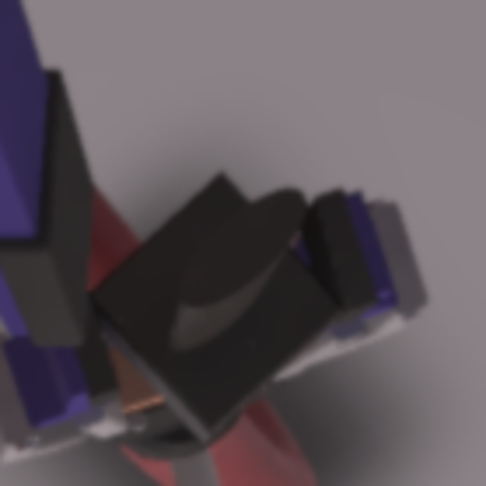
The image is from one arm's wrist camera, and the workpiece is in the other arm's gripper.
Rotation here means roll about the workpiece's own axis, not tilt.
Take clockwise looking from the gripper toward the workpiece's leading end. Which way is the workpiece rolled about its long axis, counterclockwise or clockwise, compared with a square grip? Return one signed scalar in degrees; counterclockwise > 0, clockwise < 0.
-24
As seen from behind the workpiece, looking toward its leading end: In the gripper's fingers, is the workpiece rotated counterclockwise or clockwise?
clockwise
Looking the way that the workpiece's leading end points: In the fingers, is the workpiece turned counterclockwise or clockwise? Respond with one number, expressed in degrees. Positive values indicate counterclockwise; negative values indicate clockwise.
-24
